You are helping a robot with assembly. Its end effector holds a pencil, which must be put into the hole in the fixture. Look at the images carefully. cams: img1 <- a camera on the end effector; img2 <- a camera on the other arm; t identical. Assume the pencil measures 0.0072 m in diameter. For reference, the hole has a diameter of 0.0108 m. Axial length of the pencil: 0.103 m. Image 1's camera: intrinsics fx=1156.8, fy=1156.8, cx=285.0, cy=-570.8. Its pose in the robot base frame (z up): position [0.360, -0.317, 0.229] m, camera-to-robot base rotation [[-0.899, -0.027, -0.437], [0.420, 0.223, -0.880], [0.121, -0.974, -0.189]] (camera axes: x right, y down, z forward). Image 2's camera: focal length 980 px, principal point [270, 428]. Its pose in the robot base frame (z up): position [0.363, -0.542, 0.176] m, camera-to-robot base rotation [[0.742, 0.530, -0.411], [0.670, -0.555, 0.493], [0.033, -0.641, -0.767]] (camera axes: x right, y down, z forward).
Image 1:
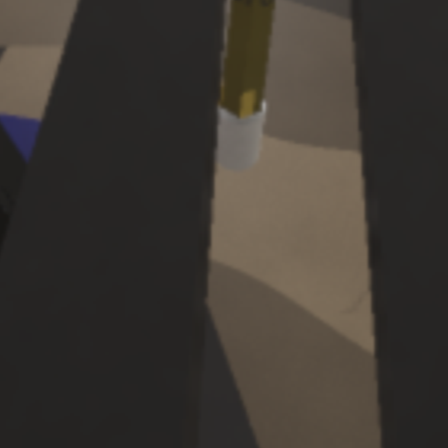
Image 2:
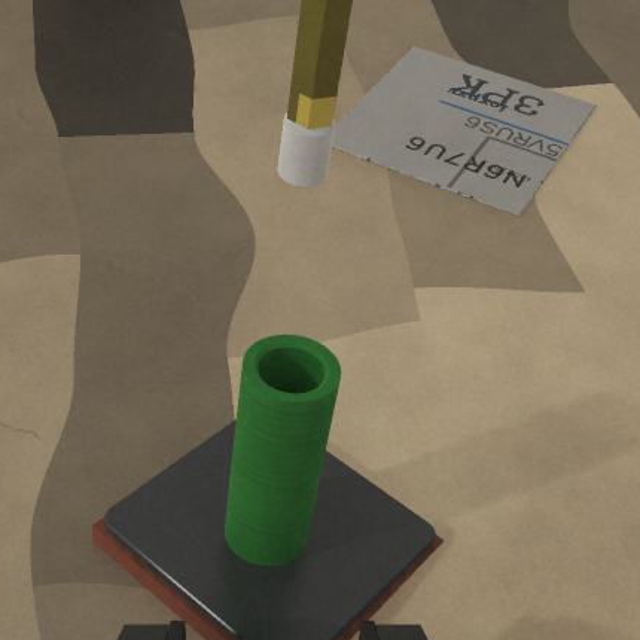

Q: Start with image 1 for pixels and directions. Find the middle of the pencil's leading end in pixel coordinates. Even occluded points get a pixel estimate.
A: [235, 155]
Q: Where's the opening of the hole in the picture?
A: [140, 259]
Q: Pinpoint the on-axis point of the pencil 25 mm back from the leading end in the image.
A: [251, 15]
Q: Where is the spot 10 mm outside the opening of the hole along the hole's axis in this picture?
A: [148, 211]
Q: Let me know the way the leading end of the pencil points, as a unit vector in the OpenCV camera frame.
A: [-0.10, 0.96, 0.25]
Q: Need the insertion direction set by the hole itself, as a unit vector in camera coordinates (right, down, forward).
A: [-0.16, 0.95, 0.28]
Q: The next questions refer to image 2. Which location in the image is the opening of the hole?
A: [291, 367]
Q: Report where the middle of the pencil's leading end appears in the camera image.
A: [301, 177]
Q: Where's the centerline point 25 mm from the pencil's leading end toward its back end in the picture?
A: [325, 12]
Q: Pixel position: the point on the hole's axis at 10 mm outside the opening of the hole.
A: [299, 318]
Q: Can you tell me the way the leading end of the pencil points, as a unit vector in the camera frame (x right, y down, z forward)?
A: [-0.10, 0.64, 0.76]
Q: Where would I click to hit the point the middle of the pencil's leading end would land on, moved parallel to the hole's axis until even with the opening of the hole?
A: [281, 319]
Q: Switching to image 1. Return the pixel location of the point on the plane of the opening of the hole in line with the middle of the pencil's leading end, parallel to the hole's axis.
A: [209, 288]
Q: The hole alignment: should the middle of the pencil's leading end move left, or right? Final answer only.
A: Left
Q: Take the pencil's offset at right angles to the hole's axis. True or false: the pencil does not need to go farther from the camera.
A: False
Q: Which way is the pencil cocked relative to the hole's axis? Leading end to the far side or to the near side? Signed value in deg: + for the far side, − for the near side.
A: -1
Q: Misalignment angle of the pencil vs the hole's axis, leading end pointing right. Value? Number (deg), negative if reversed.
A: 4
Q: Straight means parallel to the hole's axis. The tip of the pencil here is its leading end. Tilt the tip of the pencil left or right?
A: Left
